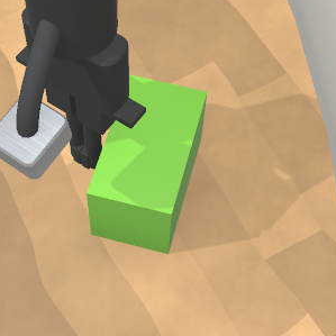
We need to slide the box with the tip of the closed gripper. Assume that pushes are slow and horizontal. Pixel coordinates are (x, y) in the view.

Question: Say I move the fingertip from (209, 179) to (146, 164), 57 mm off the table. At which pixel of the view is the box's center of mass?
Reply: (148, 164)

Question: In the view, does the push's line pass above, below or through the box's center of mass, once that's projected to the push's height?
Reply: Below it

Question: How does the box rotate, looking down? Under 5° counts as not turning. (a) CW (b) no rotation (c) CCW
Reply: a
